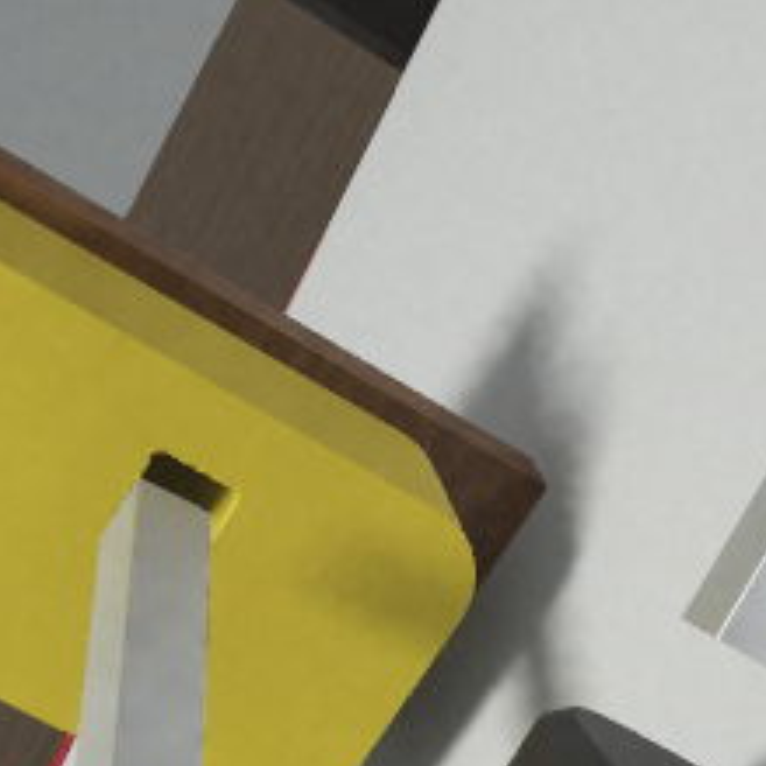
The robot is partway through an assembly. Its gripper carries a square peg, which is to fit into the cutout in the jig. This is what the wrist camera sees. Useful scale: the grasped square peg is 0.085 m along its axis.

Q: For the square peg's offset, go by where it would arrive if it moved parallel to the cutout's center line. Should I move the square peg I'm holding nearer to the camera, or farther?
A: I should move it farther.
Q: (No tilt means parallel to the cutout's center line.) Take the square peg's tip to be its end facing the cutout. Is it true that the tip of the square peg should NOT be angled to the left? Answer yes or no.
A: no
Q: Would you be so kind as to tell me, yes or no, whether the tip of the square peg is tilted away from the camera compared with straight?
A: No
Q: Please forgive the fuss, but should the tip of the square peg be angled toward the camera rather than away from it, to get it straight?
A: No
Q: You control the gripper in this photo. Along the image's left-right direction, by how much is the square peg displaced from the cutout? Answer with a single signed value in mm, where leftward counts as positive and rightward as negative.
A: +2.2 mm
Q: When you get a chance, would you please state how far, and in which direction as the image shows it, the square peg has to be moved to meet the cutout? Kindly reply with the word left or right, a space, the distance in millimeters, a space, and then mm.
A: right 2.2 mm
